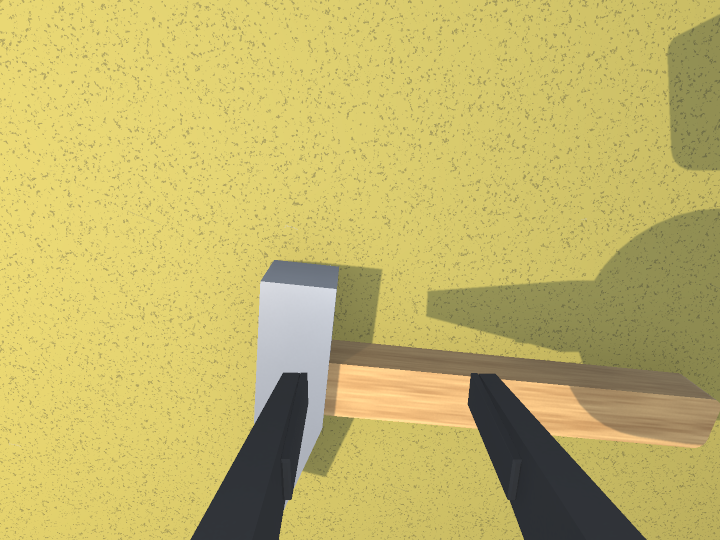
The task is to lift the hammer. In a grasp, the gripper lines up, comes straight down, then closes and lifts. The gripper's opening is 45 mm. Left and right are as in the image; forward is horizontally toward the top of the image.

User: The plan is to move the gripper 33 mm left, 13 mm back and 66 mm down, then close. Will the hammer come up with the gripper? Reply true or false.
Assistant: true
